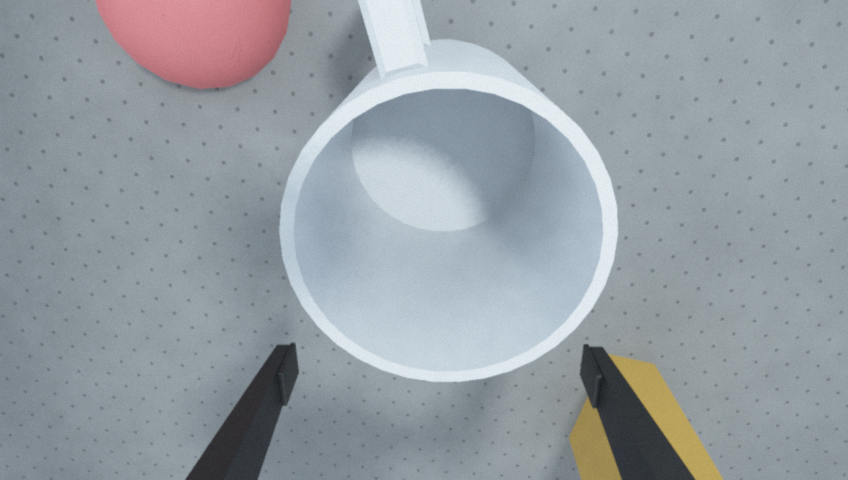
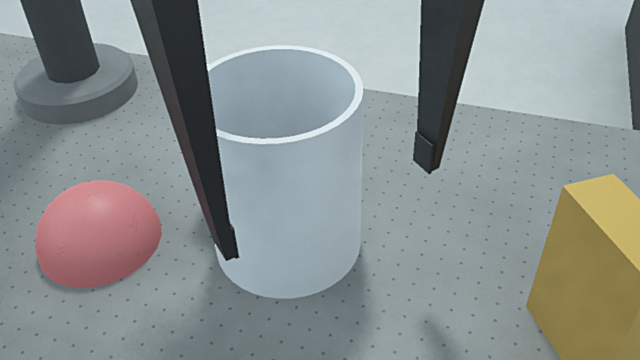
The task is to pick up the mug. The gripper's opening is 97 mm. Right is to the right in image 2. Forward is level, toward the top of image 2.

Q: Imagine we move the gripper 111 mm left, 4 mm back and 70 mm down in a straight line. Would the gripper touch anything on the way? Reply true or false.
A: true
